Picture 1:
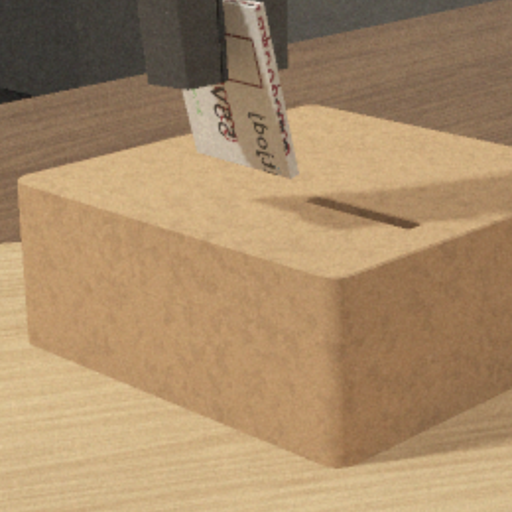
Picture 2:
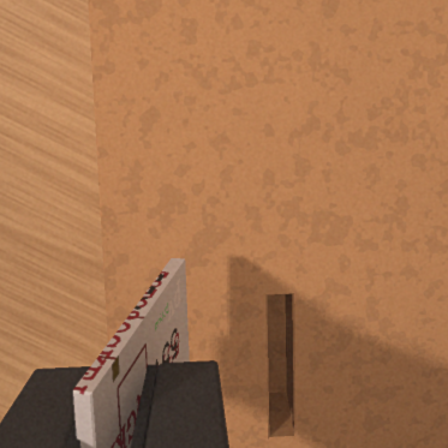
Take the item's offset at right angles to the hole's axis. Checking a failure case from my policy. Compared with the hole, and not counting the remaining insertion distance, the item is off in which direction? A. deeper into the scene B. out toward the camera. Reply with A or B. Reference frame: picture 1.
B

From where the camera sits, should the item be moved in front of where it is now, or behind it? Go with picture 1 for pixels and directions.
behind

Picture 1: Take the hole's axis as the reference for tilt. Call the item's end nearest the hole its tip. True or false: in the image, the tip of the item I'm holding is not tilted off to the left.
True

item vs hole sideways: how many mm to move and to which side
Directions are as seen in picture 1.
20.1 mm, right

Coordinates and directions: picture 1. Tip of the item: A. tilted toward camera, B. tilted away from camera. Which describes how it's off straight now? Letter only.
B

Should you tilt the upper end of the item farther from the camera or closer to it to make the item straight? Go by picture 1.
farther

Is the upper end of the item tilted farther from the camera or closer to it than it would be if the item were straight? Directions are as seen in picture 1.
closer
